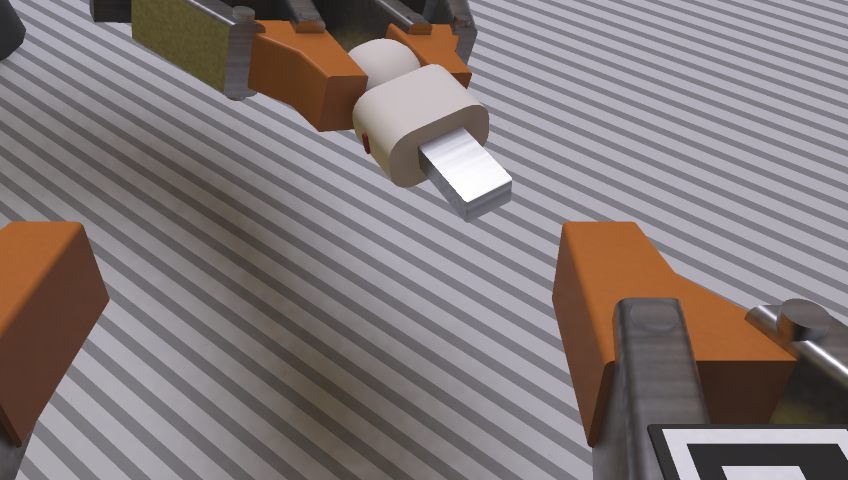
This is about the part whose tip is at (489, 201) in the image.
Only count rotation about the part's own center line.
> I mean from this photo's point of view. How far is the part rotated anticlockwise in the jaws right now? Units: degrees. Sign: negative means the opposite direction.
23
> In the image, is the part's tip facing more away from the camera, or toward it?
Toward
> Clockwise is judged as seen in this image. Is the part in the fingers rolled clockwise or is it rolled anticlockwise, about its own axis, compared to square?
Anticlockwise
